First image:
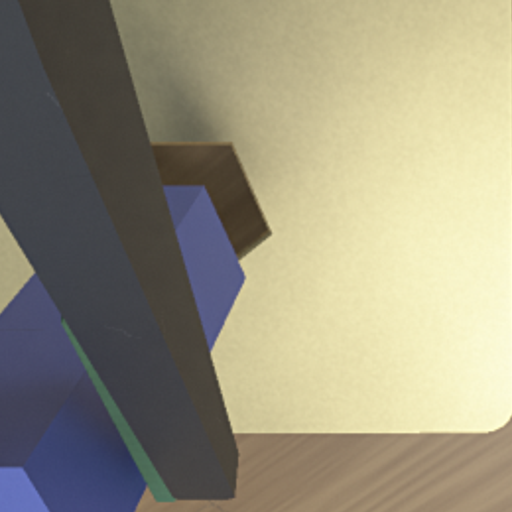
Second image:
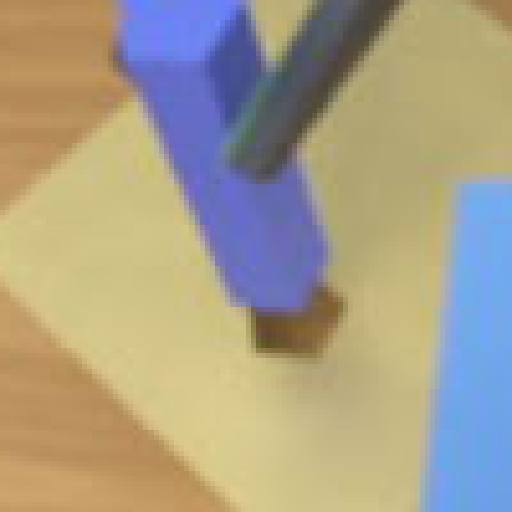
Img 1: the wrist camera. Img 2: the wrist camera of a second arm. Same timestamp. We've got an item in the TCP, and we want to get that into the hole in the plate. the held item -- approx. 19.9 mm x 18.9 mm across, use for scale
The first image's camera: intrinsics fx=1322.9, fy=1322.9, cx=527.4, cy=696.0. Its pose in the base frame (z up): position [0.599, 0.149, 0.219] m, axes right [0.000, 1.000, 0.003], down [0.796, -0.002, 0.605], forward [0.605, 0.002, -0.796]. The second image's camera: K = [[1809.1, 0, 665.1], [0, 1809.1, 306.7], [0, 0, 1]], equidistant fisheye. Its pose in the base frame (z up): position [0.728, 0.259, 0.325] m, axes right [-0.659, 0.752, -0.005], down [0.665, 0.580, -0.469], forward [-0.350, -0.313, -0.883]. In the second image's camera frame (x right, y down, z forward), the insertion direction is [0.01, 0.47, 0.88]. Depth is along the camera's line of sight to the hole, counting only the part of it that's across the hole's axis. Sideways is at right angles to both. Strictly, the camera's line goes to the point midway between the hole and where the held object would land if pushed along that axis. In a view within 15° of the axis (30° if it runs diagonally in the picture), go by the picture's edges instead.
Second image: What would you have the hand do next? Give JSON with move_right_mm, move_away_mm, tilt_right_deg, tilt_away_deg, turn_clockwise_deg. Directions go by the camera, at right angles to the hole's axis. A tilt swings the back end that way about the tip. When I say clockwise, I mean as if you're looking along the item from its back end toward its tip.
{"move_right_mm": 0.1, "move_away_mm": 0.0, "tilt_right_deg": 0, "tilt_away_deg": 0, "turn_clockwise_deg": 0}
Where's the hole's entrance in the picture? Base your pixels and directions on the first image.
(194, 209)
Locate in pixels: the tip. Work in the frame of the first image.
(166, 253)
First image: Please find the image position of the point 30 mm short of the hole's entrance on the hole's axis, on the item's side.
(145, 285)
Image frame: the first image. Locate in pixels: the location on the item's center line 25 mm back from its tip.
(119, 327)
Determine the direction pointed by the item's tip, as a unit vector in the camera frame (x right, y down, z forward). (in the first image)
[0.00, -0.61, 0.79]
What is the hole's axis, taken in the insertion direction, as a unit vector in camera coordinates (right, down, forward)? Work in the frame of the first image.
[0.00, -0.60, 0.80]
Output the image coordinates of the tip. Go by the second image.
(274, 267)
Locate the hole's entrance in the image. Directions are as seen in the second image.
(293, 313)
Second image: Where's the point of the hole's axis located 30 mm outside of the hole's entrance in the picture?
(262, 233)
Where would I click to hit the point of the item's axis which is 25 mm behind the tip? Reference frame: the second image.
(246, 195)
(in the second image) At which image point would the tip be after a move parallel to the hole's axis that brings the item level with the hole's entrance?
(293, 314)
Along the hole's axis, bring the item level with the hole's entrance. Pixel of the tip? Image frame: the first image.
(193, 210)
